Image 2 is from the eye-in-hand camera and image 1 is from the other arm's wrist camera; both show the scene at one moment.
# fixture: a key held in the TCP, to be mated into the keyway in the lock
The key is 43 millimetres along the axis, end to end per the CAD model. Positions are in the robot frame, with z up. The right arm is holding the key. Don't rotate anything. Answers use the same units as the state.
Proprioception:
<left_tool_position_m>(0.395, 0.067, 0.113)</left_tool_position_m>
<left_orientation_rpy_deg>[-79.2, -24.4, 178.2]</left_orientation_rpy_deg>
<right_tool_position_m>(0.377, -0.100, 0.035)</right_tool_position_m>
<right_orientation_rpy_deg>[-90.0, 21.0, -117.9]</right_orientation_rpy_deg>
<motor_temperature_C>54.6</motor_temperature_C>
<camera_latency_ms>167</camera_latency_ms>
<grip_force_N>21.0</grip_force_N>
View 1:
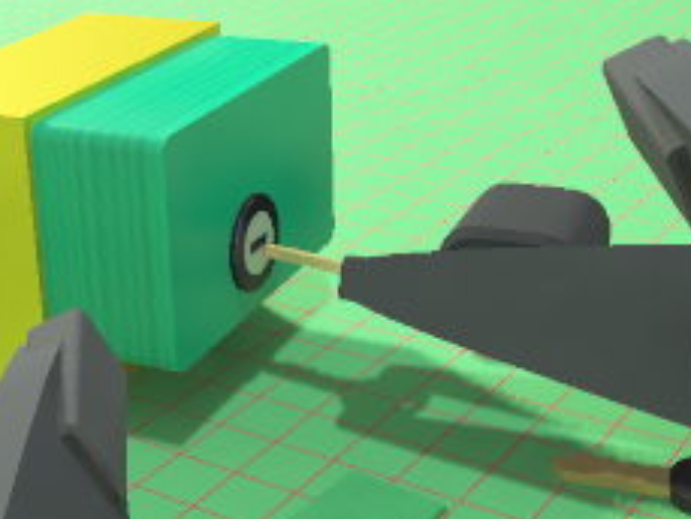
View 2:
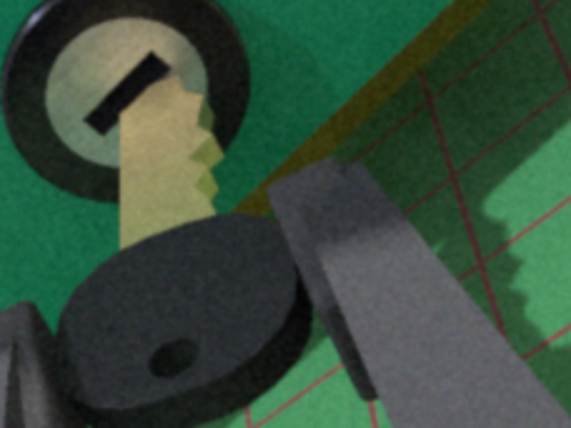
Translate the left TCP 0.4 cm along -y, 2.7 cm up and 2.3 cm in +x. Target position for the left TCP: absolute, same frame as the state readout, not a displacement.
(0.418, 0.063, 0.140)
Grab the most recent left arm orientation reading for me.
[-79.2, -24.4, 178.2]
